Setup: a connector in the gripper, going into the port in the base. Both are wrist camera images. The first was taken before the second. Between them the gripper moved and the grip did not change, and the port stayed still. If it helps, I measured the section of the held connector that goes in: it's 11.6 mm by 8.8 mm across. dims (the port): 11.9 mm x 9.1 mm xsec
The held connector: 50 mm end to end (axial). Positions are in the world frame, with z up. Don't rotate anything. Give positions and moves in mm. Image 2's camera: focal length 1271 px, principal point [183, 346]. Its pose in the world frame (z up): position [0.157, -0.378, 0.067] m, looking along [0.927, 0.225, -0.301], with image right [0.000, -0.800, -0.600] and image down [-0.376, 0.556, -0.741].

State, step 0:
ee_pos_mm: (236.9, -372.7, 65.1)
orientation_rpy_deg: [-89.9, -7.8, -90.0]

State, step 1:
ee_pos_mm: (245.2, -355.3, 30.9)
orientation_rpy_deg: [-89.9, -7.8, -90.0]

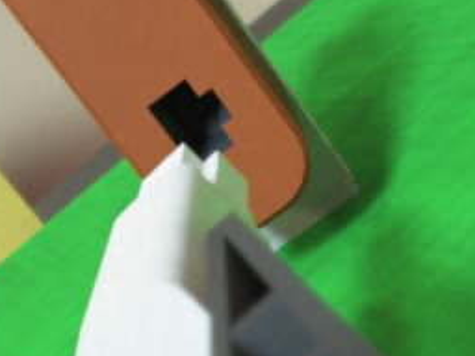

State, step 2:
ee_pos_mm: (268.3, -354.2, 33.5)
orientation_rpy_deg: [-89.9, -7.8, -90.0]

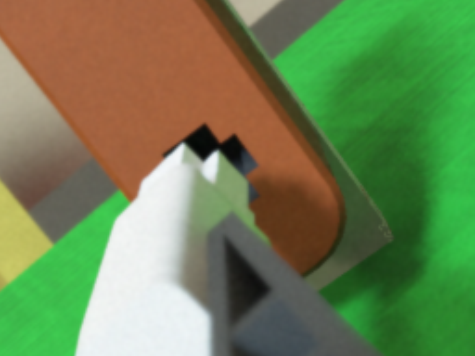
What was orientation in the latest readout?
[-89.9, -7.8, -90.0]
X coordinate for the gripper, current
268.3
